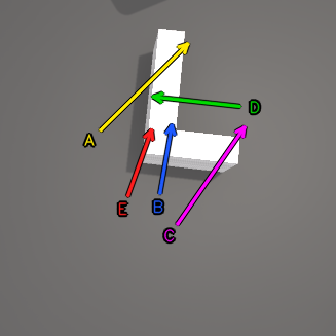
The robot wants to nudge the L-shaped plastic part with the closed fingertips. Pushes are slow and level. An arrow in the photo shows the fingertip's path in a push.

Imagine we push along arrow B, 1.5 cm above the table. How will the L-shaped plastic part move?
It slides along with almost no turn.
